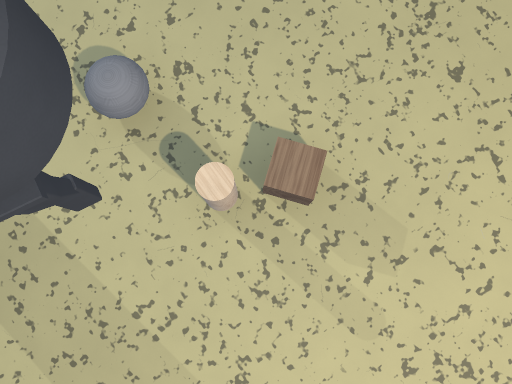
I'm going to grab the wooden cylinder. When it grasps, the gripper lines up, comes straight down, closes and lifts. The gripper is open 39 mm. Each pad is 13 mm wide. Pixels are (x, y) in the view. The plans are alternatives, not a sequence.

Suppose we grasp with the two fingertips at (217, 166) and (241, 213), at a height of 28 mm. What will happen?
It's held firmly, and lifts cleanly.

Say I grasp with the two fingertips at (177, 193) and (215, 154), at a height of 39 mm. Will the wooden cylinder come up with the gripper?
No.

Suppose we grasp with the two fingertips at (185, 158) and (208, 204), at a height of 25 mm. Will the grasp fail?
Yes.

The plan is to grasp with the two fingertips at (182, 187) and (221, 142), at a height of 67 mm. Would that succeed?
No.

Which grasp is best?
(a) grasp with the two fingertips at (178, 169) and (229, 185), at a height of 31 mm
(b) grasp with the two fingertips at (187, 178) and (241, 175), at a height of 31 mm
(b)

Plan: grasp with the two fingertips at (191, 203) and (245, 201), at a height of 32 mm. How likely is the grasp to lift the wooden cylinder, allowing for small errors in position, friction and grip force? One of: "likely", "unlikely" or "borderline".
borderline
